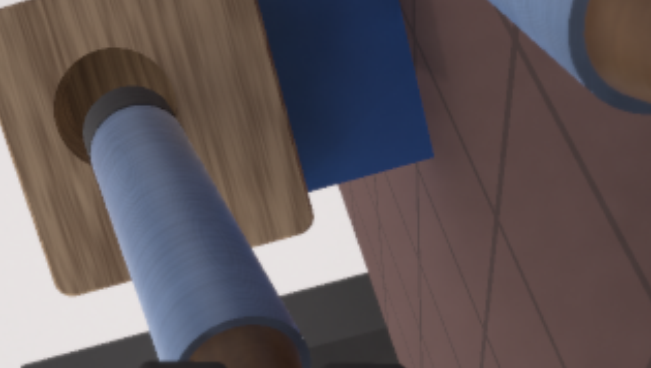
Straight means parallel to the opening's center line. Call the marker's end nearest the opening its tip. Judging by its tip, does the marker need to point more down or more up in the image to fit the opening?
down

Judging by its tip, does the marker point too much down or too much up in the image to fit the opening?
up

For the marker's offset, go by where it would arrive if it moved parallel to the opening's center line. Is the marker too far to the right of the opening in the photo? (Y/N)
Y

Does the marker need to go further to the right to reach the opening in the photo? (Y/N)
N

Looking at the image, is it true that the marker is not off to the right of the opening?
No

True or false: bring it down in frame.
False

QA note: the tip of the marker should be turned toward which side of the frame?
Right

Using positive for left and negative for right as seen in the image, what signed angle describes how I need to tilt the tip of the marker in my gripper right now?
-13°

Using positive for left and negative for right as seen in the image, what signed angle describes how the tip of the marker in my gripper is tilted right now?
13°
